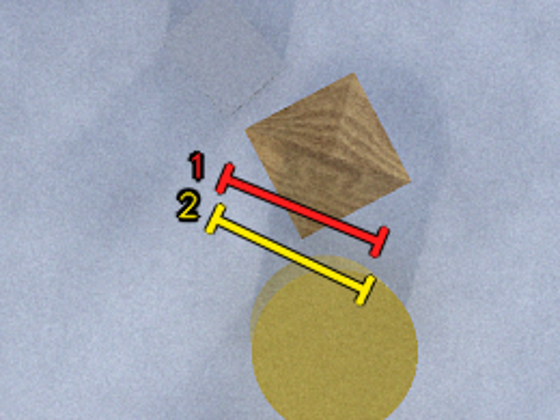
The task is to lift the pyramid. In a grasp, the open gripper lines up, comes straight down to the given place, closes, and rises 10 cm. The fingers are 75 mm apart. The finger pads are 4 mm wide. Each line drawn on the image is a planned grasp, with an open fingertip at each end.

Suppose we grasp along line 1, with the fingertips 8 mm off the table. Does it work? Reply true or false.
false
